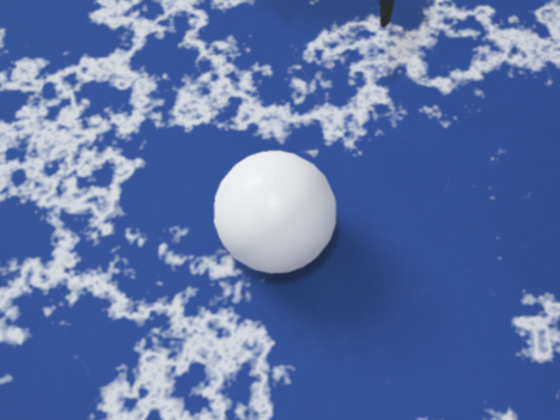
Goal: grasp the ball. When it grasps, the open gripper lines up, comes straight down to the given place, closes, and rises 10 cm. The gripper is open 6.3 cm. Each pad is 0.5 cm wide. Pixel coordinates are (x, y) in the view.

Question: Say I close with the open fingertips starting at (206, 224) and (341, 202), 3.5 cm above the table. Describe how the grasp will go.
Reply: It's held firmly, and lifts cleanly.
